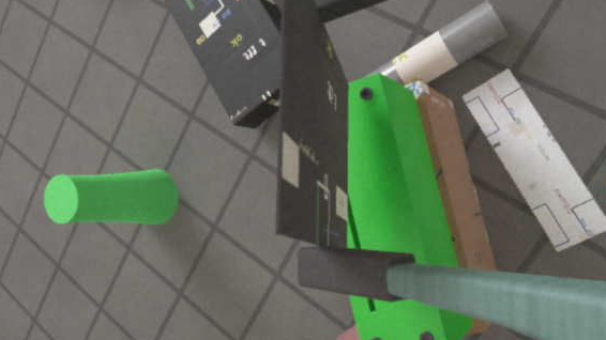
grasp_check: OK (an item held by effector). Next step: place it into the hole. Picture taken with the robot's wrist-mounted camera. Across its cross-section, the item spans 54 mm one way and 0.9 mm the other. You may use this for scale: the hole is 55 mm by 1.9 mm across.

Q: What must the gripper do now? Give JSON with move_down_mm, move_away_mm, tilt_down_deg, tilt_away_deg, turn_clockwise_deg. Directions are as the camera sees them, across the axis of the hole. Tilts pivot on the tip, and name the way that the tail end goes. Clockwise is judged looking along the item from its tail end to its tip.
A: {"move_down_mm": 20.1, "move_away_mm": 2.0, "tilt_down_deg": 8, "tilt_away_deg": 14, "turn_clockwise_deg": -12}
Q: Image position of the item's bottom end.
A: [346, 167]
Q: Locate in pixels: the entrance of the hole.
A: [353, 229]
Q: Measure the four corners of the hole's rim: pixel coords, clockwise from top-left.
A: [332, 151], [337, 149], [375, 310], [370, 310]
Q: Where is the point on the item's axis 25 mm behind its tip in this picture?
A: [334, 151]
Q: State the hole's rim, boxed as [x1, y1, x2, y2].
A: [332, 149, 375, 310]
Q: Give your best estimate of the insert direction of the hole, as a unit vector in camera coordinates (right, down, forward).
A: [0.52, 0.00, 0.86]
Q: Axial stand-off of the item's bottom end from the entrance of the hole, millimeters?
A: 8.1 mm
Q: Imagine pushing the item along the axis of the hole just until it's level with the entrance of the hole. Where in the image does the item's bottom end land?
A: [355, 168]
